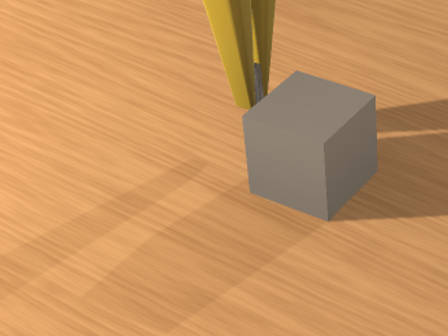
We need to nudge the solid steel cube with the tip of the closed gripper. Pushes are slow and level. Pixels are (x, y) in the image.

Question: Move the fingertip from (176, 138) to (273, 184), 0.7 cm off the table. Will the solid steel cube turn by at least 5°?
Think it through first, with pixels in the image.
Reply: In the image, it goes mostly right.
The center of mass is at (312, 144). Projected to the push's height, it's at (313, 165).
The push's line passes below the center of mass.
Pushing right, below the center of mass, turns it counterclockwise.
Answer: Yes
